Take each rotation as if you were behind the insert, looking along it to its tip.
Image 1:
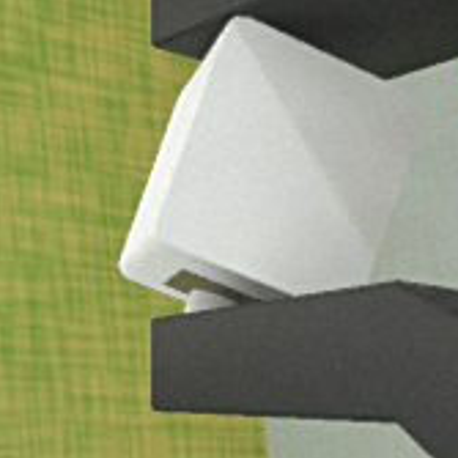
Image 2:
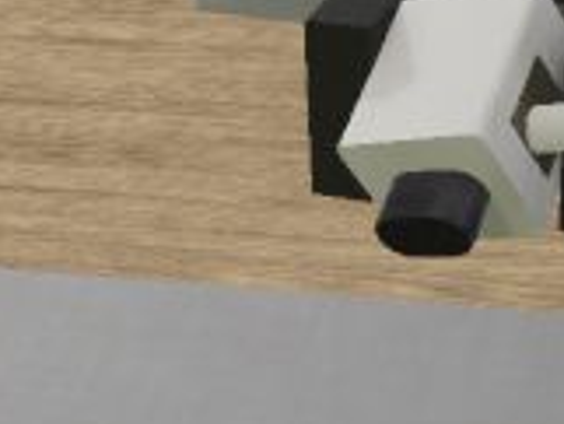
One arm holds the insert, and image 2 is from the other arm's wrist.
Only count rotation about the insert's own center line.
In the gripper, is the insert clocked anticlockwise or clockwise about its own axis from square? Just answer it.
Clockwise
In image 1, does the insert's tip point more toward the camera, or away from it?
Away
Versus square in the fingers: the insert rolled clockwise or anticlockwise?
Clockwise
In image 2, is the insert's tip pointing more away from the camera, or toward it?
Toward
